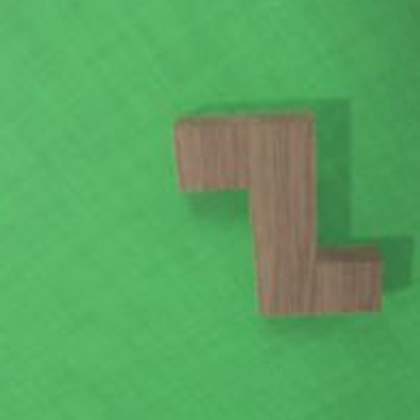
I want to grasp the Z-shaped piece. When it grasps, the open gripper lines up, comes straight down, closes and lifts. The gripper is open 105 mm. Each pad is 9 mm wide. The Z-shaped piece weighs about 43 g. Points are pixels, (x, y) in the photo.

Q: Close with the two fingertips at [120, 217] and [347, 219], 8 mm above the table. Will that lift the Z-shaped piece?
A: Yes
